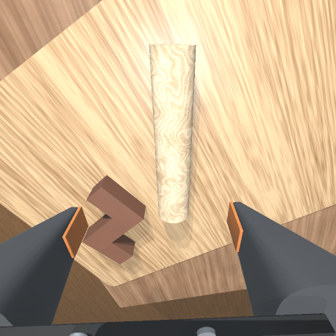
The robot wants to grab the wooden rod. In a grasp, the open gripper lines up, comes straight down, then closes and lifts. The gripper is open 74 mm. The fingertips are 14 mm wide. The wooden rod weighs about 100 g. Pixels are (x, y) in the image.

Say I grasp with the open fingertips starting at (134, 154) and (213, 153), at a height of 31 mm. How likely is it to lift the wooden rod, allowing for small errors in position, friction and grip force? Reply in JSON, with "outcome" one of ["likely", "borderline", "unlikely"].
{"outcome": "unlikely"}
